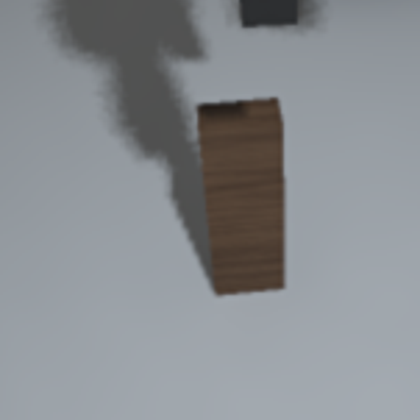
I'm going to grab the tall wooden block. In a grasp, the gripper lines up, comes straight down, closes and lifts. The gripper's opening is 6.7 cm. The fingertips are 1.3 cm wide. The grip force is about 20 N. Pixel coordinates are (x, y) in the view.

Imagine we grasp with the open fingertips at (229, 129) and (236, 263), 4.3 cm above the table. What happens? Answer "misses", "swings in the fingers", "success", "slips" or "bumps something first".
success
